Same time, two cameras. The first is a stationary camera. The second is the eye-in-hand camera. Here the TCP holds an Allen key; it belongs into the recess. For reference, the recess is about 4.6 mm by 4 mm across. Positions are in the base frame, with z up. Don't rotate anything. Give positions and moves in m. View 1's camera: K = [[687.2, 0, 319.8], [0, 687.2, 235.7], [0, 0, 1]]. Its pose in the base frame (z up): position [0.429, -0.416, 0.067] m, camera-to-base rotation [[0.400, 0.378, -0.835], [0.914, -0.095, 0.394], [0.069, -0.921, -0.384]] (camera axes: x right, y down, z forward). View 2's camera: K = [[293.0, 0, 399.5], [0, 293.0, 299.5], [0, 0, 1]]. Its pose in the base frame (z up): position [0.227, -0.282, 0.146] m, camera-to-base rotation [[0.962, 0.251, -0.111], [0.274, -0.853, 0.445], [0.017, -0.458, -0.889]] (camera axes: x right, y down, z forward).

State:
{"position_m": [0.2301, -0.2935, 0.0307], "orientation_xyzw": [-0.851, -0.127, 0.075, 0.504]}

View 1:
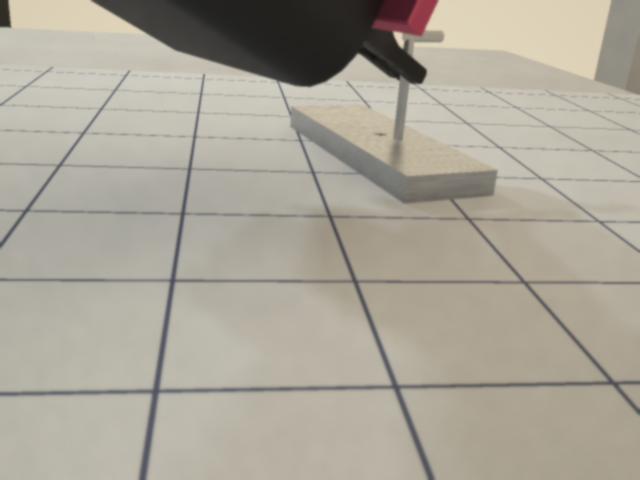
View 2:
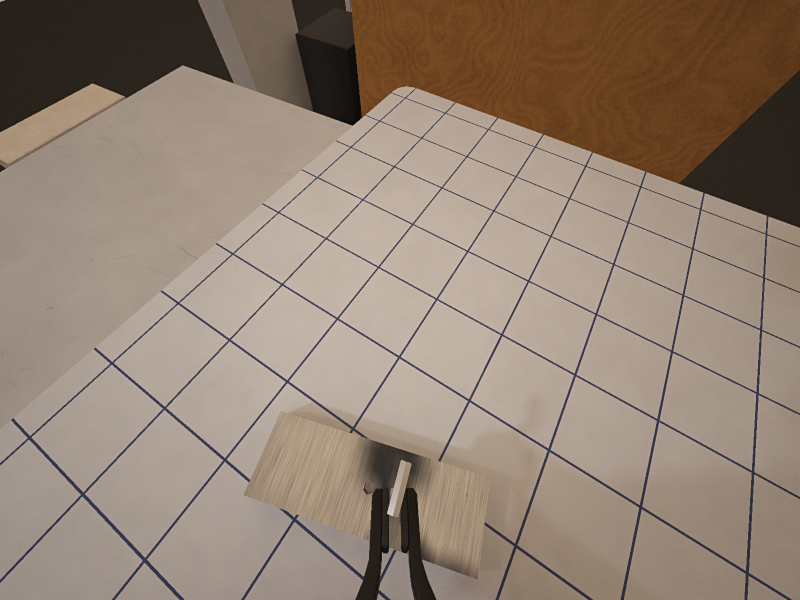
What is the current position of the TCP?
[0.2301, -0.2935, 0.0307]
